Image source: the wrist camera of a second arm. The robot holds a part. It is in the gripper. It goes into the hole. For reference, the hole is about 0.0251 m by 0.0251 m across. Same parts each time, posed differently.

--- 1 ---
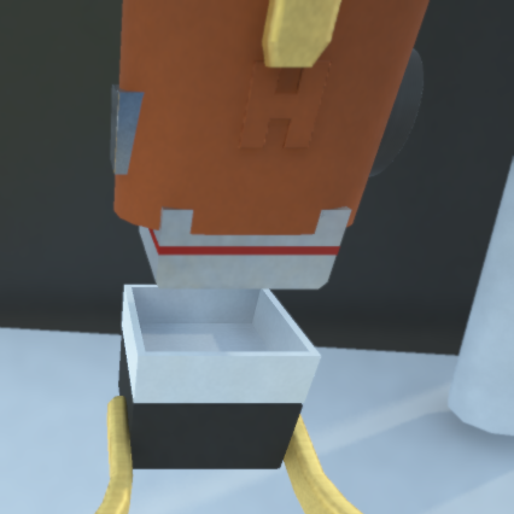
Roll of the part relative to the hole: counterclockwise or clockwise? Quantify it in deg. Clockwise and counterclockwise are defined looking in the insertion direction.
0 deg

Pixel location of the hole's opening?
(210, 315)

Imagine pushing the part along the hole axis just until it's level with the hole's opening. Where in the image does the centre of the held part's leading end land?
(210, 315)

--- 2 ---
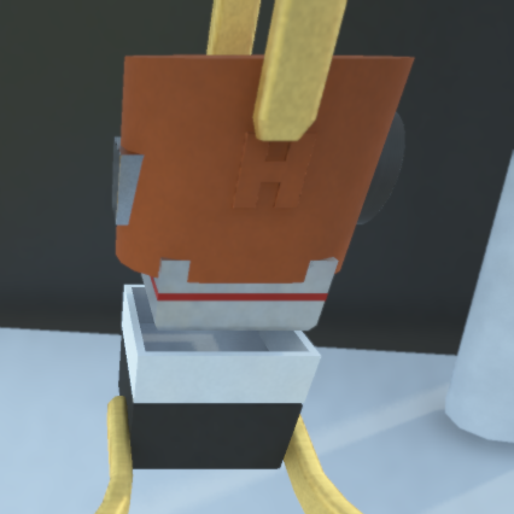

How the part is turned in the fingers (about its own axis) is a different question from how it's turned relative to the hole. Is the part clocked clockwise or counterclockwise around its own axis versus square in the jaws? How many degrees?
0 deg

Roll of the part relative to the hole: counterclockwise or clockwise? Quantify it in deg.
0 deg

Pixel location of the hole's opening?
(210, 315)

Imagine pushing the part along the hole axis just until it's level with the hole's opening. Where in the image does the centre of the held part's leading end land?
(213, 315)

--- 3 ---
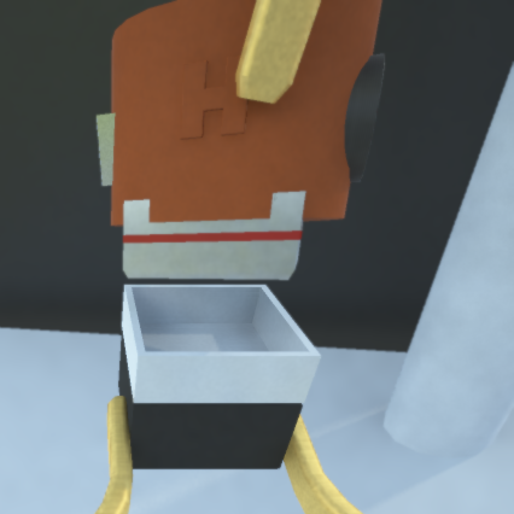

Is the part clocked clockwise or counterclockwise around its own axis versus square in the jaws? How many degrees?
23 deg clockwise

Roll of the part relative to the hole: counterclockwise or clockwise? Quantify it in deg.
24 deg clockwise

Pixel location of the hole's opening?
(210, 315)

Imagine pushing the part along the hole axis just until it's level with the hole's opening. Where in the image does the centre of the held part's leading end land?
(208, 314)

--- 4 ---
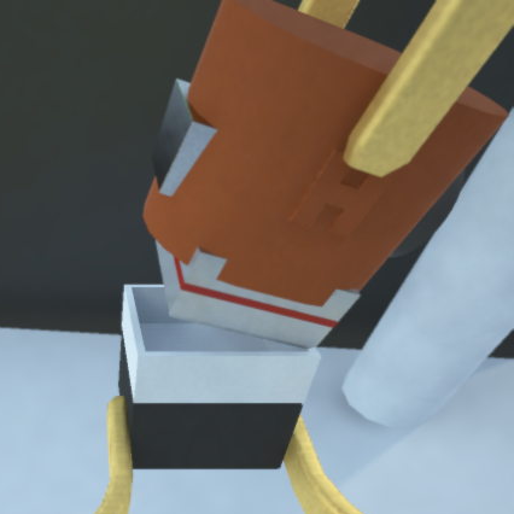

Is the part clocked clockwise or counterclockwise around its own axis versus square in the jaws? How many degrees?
0 deg

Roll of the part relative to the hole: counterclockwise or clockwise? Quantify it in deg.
1 deg counterclockwise

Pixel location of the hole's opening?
(210, 315)

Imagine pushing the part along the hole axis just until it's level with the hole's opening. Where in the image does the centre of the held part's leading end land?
(219, 319)

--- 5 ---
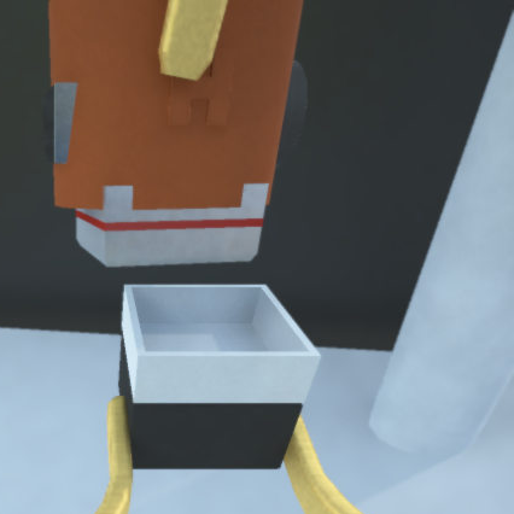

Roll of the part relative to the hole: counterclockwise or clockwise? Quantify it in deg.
10 deg counterclockwise

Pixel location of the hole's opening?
(210, 315)

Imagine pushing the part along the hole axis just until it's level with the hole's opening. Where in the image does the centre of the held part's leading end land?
(152, 300)

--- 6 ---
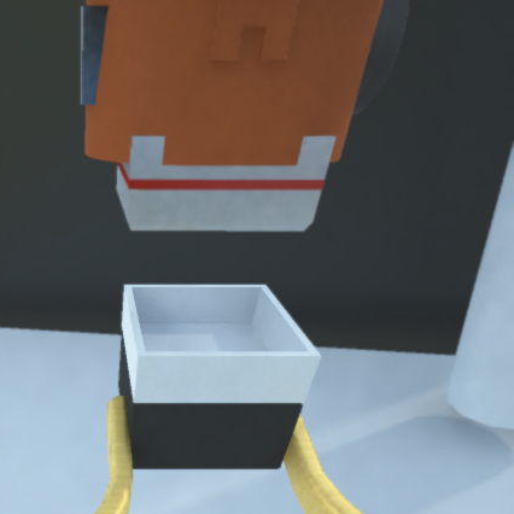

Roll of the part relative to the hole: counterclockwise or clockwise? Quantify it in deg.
0 deg

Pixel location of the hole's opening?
(210, 315)

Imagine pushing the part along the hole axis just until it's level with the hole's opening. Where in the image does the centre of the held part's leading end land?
(184, 315)

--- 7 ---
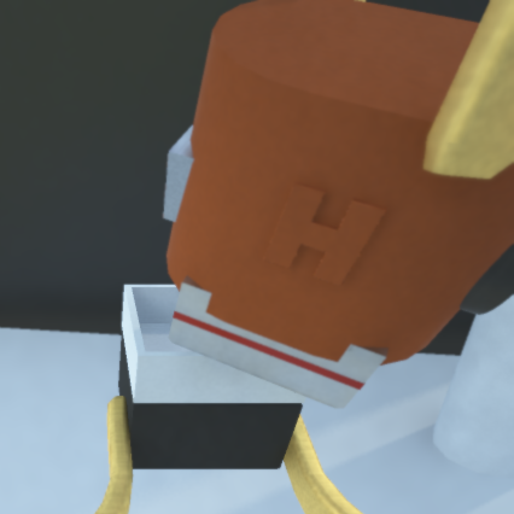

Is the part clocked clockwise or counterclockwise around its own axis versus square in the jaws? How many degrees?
29 deg clockwise

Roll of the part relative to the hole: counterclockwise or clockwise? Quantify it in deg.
29 deg clockwise

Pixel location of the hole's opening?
(210, 315)

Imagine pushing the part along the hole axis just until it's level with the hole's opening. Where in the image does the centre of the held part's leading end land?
(266, 352)

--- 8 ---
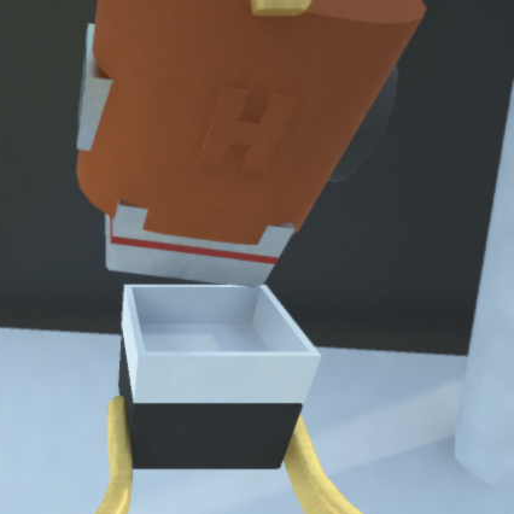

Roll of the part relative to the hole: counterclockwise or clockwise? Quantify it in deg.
0 deg

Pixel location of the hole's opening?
(210, 315)

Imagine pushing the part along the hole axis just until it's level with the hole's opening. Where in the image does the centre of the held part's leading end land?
(167, 305)
